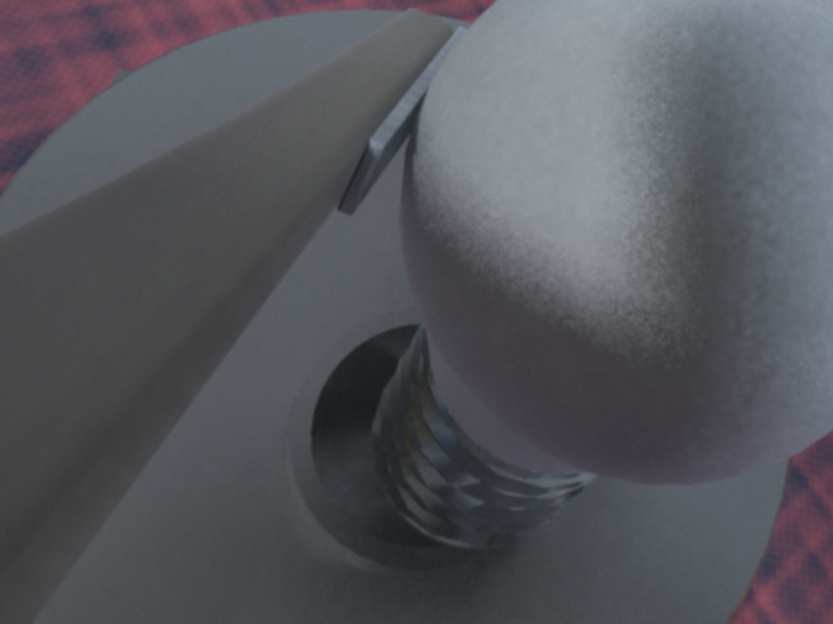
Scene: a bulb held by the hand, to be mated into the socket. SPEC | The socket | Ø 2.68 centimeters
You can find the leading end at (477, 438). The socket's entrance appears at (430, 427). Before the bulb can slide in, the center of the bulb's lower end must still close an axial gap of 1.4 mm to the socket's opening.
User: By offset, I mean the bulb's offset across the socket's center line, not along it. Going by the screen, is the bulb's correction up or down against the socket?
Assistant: The correction is up on the screen.
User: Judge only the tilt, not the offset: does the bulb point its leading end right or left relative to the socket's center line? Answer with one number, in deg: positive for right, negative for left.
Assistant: 0
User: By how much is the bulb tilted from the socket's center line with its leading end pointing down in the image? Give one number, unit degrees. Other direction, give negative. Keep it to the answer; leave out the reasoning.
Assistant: 0
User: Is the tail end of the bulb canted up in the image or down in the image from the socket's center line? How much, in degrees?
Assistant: 0°
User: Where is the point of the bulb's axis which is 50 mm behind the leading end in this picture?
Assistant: (654, 223)
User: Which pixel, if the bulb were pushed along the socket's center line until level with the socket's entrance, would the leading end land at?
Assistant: (474, 443)
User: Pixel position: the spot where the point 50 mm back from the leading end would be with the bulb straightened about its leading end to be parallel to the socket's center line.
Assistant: (650, 221)
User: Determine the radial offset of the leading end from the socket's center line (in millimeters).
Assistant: 5.7 mm
